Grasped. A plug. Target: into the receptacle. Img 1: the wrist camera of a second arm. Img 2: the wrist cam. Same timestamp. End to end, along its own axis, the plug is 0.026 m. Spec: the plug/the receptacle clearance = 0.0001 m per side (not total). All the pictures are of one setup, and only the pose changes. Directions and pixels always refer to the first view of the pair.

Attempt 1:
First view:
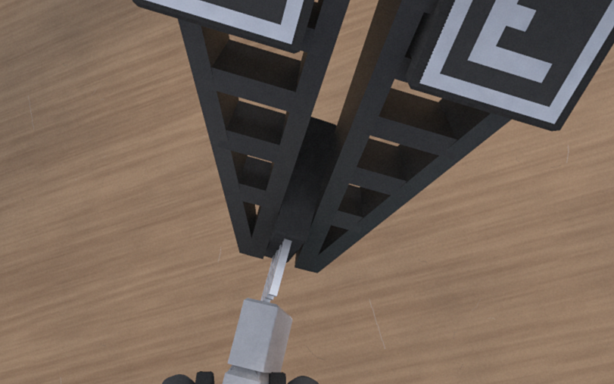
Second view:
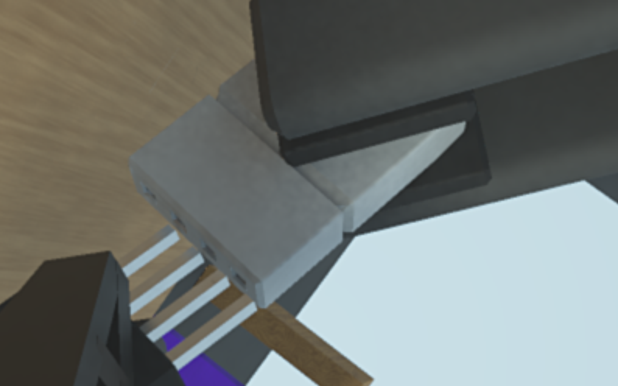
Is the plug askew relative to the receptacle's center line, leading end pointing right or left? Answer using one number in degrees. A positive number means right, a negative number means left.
-2
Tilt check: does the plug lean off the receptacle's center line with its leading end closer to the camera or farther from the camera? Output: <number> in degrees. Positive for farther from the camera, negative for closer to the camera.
-3
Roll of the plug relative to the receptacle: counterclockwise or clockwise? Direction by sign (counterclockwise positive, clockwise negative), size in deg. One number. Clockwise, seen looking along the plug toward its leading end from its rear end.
17
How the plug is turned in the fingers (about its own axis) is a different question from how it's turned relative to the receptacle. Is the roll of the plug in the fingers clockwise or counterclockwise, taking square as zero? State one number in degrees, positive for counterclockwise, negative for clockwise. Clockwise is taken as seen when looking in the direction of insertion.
0
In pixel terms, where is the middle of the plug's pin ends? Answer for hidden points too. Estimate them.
(267, 300)
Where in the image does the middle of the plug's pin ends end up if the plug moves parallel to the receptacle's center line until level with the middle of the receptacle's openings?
(266, 305)
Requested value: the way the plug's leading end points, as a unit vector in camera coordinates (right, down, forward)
[-0.26, 0.91, -0.32]
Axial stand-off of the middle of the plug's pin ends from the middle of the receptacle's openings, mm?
0.7 mm

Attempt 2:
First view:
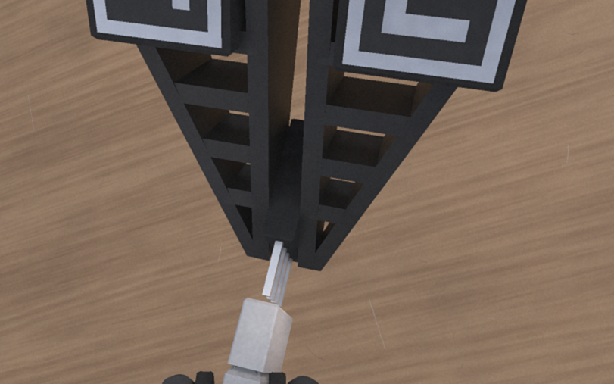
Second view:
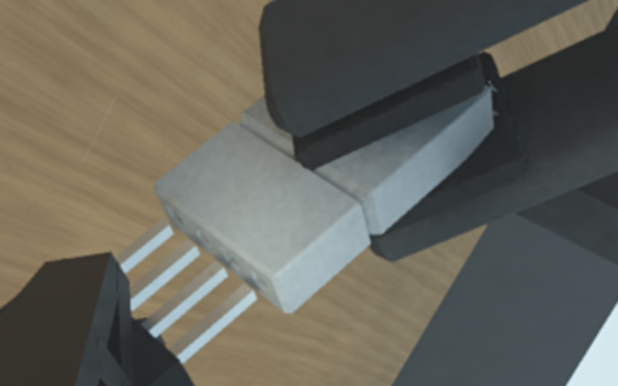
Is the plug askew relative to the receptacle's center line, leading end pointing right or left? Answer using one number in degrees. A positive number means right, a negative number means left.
0
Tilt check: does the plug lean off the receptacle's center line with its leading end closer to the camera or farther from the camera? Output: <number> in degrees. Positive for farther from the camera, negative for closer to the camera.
0
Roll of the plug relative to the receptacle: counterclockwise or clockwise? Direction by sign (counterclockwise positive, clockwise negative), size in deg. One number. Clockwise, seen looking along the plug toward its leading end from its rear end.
0
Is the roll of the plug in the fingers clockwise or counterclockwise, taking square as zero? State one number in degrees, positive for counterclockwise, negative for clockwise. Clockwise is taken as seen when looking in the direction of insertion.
0
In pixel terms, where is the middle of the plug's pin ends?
(272, 301)
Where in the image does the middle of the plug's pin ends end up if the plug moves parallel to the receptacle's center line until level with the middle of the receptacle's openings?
(271, 308)
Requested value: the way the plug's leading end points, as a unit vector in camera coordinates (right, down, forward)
[-0.23, 0.94, -0.26]
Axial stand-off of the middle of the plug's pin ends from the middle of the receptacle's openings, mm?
1.0 mm

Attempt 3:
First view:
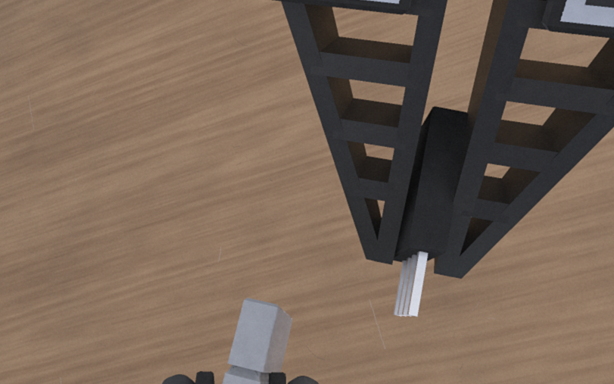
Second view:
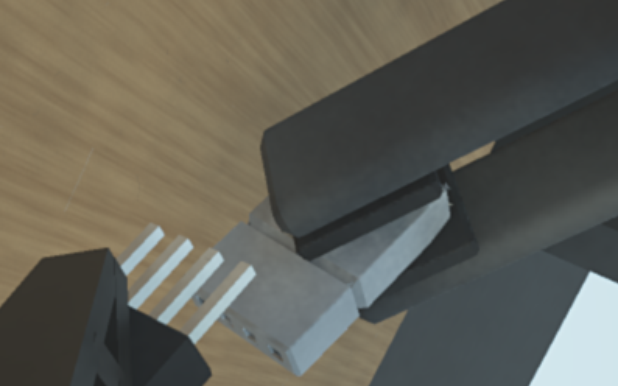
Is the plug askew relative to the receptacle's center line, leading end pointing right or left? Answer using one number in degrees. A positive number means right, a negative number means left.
1
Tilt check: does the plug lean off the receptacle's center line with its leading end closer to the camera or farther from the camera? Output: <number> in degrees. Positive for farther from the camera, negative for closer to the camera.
5
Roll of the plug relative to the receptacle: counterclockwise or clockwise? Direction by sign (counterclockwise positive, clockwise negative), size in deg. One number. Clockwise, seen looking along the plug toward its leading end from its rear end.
7
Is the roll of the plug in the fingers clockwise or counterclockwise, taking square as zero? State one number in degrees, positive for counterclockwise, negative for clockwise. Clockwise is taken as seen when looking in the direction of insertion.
7
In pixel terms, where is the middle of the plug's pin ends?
(404, 315)
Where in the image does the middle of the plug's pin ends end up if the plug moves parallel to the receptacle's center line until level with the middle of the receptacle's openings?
(401, 333)
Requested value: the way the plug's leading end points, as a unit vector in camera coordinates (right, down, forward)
[-0.21, 0.96, -0.18]
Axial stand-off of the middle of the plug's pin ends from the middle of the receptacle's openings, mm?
2.3 mm
